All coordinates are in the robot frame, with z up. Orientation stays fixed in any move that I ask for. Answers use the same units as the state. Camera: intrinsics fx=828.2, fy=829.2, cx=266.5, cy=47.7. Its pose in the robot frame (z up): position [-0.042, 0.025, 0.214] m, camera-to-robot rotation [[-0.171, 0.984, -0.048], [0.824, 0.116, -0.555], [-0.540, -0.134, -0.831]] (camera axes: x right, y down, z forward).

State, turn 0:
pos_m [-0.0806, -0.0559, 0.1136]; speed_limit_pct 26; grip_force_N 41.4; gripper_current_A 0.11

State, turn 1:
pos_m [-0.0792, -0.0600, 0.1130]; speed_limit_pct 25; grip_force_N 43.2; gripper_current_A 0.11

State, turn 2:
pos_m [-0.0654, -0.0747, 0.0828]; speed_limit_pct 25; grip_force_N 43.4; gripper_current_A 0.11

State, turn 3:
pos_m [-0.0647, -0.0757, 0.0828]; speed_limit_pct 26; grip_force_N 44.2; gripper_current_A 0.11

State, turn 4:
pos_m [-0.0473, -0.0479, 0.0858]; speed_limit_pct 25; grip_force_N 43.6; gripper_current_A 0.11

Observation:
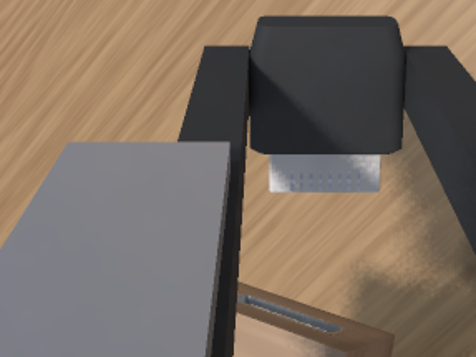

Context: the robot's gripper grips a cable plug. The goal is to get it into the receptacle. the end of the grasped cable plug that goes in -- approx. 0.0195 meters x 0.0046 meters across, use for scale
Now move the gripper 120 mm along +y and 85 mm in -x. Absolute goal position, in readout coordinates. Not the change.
[-0.1323, 0.0721, 0.0858]

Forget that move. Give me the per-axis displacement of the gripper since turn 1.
[0.0319, 0.0121, -0.0272]

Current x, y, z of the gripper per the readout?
[-0.0473, -0.0479, 0.0858]
